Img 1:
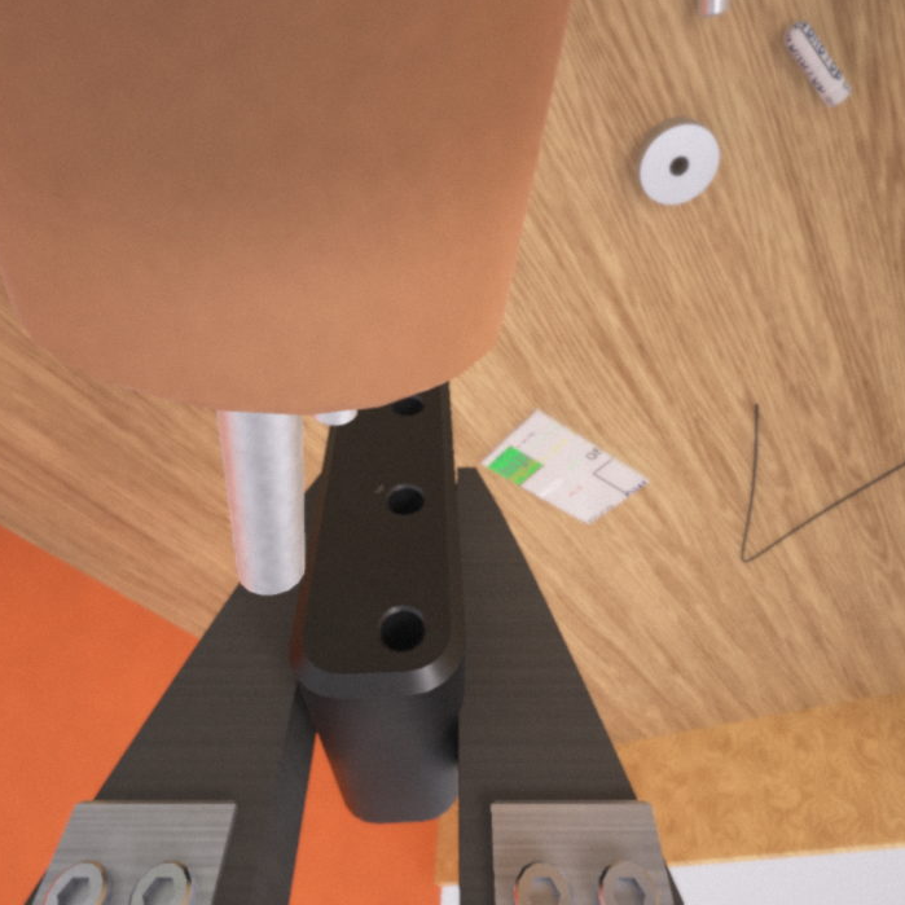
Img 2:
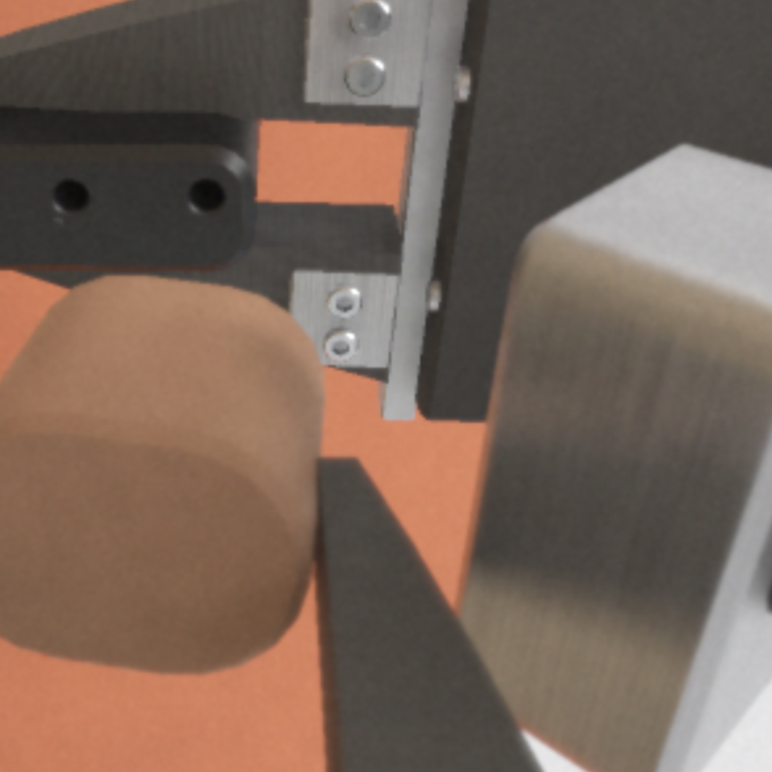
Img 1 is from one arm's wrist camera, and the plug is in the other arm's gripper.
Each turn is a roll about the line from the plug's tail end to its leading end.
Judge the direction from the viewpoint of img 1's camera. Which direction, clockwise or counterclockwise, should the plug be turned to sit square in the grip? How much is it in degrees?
Counterclockwise, 6°
